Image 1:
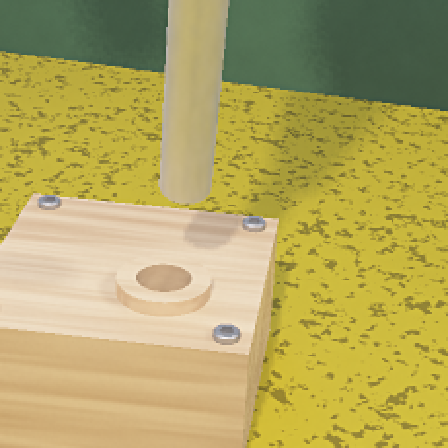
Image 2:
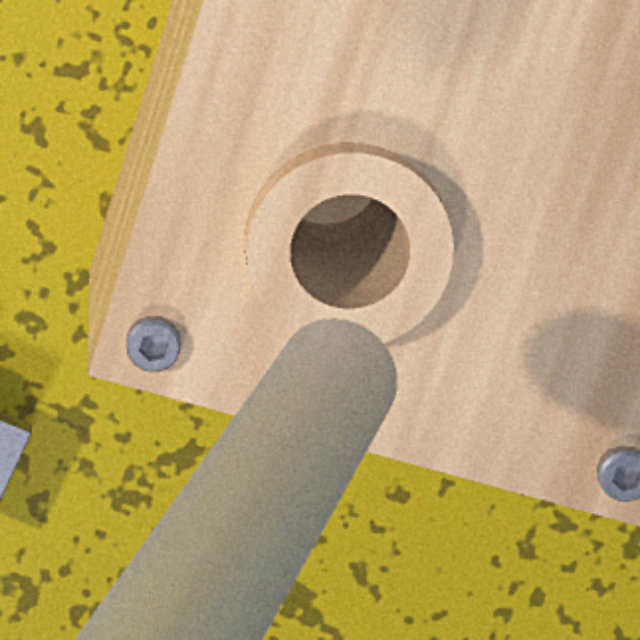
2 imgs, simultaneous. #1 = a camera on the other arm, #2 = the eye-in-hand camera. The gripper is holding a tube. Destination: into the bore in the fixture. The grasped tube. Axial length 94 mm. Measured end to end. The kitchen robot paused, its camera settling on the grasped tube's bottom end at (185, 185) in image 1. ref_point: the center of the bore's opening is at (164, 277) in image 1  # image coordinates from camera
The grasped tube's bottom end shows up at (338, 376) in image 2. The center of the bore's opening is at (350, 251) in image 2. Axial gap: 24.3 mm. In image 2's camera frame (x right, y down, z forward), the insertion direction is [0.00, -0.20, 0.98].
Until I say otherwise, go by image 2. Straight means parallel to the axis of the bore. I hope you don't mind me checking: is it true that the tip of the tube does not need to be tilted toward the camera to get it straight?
No
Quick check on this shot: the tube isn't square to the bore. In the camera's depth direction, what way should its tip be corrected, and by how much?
Toward the camera, 6°
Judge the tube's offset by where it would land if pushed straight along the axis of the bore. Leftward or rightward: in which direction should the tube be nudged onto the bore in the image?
Rightward
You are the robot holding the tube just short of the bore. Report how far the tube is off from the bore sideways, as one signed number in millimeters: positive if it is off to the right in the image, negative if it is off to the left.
-4 mm
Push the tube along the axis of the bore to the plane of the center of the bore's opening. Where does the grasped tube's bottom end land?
(315, 283)
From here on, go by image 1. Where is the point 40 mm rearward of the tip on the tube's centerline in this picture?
(196, 32)
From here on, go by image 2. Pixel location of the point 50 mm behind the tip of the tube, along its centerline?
(186, 615)
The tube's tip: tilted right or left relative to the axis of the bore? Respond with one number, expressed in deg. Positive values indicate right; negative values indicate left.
17
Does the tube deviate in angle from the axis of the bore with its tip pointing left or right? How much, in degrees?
right, 17°
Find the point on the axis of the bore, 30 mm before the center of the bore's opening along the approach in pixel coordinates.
(383, 364)
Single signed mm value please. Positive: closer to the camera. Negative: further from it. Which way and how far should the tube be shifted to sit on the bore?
2
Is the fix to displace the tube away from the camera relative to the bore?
No
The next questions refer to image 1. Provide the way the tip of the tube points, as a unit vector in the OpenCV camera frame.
[-0.13, 0.72, 0.69]
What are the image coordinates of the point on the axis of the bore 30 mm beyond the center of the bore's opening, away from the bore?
(168, 154)
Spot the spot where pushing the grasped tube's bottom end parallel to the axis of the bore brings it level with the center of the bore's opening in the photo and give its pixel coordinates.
(181, 285)
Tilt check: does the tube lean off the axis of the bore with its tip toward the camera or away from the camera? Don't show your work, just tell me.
away
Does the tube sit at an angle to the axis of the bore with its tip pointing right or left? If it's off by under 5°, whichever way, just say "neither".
neither
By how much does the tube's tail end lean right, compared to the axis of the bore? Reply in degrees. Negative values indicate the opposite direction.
1
